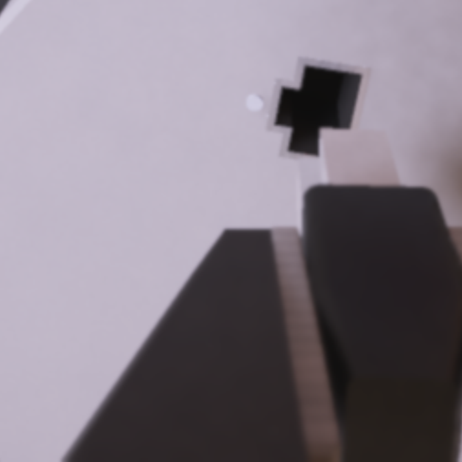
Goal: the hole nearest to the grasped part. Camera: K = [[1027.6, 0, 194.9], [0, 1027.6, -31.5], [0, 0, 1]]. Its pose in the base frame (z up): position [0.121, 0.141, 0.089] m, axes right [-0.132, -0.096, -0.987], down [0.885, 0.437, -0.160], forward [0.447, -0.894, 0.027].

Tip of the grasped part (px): [350, 179]
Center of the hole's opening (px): [324, 113]
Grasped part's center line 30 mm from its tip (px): [386, 375]
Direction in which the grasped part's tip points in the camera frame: [0.05, -0.30, 0.95]
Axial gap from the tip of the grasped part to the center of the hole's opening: 18.4 mm
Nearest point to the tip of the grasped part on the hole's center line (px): [330, 196]
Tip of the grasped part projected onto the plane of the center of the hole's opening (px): [341, 97]
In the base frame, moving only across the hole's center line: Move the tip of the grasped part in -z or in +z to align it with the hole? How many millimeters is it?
+z, 1.6 mm
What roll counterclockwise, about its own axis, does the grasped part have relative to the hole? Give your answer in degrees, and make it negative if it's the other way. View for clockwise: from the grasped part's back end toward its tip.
8
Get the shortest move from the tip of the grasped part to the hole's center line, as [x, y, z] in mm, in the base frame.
[2.5, 0.3, 1.6]
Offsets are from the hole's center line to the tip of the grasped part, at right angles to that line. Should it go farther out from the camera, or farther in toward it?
Farther out from the camera, 2.0 mm.
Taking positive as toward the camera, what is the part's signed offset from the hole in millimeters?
+2.0 mm
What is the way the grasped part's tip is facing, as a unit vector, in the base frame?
[0.15, -0.99, 0.02]
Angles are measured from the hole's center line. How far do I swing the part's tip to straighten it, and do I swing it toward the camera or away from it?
2°, toward the camera
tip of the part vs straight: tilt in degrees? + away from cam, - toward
+2°
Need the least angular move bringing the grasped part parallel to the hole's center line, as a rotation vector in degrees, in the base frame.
[1, 0, -3]
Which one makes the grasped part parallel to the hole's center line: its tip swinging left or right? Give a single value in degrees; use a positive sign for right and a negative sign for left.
2
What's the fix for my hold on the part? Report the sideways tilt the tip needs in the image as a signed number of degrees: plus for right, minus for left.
2°
